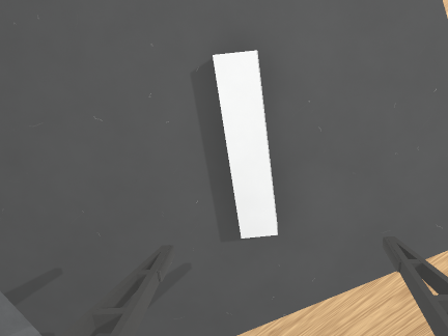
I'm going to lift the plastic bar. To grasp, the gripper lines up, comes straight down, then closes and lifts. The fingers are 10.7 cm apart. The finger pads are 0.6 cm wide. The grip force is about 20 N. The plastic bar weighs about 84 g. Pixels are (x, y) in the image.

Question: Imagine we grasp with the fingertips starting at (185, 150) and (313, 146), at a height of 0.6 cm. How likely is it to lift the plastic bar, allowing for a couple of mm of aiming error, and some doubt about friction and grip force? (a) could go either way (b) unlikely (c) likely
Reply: c
